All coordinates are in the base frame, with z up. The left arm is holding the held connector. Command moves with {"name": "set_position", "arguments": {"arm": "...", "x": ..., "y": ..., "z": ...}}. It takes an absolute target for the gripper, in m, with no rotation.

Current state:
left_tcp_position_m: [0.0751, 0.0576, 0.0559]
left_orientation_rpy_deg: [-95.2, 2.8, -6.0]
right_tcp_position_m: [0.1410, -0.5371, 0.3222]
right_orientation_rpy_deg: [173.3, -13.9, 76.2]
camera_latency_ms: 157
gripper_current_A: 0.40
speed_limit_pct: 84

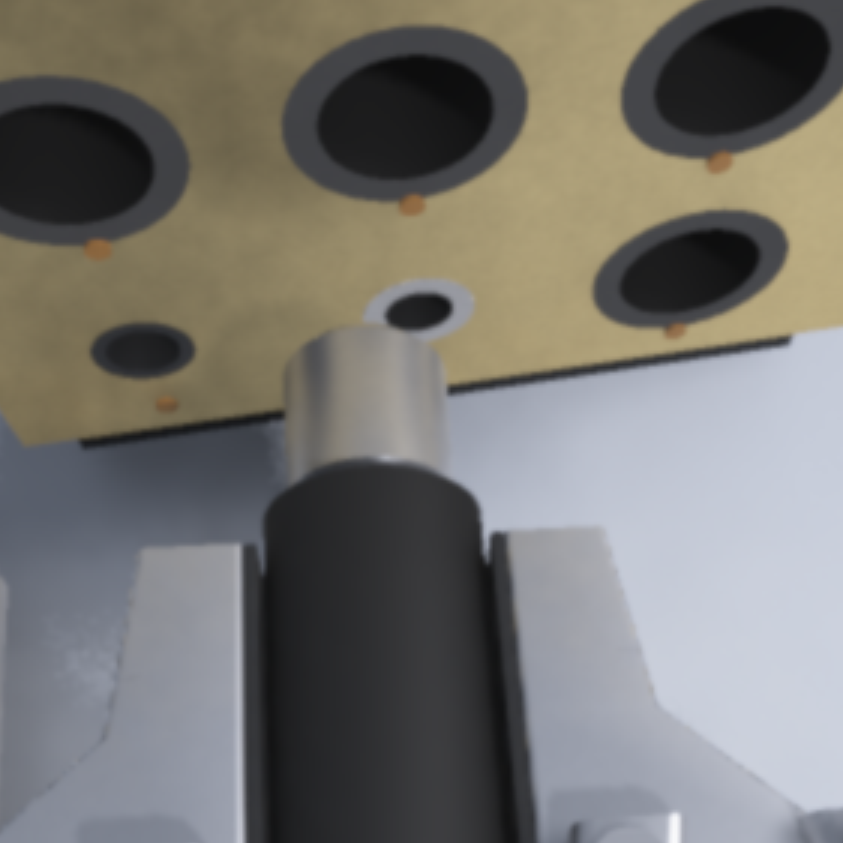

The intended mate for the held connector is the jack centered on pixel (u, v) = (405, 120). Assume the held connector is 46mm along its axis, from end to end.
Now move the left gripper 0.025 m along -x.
{"name": "set_position", "arguments": {"arm": "left", "x": 0.0501, "y": 0.0576, "z": 0.0559}}
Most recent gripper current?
0.40 A
